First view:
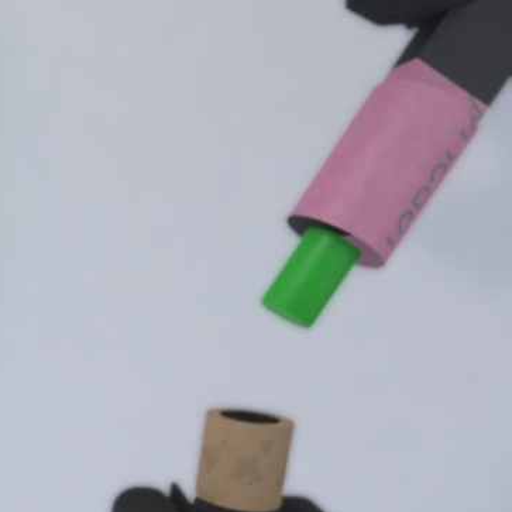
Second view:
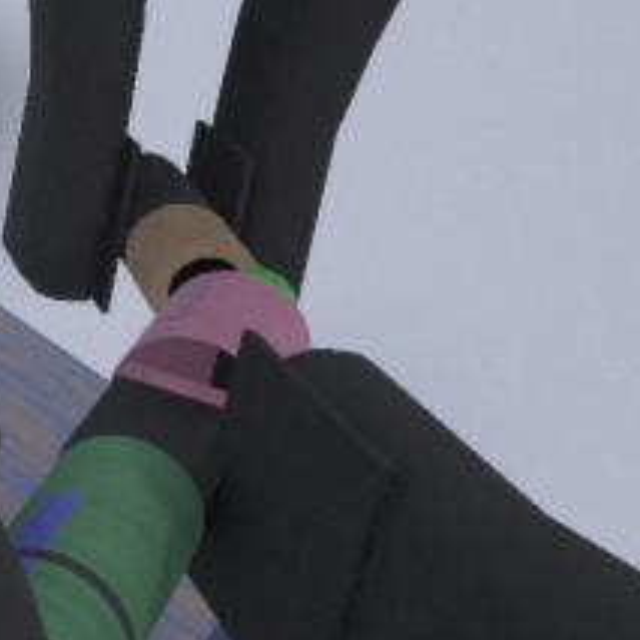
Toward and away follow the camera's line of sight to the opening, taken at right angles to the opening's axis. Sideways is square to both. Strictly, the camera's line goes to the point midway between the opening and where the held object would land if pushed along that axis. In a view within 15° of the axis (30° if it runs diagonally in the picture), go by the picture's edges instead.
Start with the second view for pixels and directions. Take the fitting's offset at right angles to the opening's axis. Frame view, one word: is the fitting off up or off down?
up
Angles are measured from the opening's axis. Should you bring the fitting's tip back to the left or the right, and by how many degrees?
The left, 27.1°
